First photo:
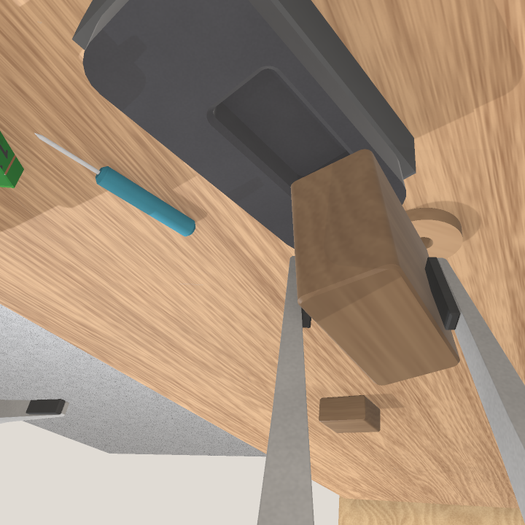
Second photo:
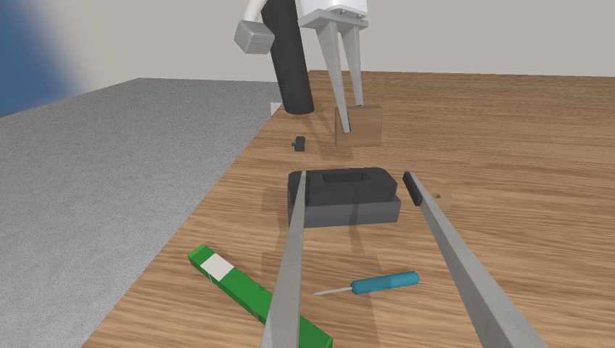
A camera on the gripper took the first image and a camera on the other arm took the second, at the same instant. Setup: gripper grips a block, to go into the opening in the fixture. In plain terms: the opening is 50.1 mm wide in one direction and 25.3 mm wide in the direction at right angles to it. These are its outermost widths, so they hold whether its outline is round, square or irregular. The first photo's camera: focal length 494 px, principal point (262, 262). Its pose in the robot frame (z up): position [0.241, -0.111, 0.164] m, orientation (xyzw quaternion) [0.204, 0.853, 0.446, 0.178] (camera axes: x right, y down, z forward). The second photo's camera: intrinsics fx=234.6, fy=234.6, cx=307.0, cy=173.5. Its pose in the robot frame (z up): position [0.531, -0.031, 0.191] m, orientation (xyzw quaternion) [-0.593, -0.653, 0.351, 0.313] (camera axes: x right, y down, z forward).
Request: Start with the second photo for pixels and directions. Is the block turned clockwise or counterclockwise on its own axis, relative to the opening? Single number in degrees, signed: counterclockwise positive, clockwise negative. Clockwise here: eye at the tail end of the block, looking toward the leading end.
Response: -8

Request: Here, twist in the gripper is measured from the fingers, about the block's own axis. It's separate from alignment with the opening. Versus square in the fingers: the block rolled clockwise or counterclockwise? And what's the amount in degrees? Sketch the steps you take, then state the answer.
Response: Across its leading end, its midline runs from (335, 144) to (377, 143)
Square in the fingers, that would run from (338, 141) to (377, 146)
So it's rolled about 32° counterclockwise
Answer: 32° counterclockwise

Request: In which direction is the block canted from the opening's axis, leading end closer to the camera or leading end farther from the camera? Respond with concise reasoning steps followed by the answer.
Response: If it were straight, the block would be seen about 72° from end-on
It's seen about 74° from end-on
Its tail end leans 74 - 72 = 2° farther from the camera, so its leading end points closer to the camera
Answer: closer

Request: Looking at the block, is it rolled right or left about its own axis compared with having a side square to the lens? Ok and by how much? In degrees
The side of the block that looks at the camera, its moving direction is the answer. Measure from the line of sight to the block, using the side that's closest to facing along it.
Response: 7° right

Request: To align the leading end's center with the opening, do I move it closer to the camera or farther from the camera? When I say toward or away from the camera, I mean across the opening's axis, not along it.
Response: closer

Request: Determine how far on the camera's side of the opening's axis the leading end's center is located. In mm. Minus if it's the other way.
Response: -18.5

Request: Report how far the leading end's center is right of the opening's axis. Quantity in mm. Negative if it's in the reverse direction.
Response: 11.8

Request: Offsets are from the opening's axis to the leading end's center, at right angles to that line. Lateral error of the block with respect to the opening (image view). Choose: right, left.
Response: Right

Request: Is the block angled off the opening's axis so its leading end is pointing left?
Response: no

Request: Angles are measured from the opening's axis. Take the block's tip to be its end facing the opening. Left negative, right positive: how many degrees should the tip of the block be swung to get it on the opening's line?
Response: -2°
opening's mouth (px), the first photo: (288, 143)
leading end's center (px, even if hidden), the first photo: (363, 220)
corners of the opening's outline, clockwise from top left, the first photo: (208, 115), (269, 68), (360, 168), (302, 201)
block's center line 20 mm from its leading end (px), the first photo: (373, 271)
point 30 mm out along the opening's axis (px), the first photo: (290, 207)
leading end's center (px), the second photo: (356, 144)
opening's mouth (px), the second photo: (344, 176)
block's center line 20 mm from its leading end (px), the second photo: (357, 126)
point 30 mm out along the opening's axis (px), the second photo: (345, 151)
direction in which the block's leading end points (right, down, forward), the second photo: [0.05, 0.92, 0.39]
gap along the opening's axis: 32.8 mm
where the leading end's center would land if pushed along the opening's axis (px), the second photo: (354, 170)
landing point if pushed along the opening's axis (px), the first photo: (351, 150)
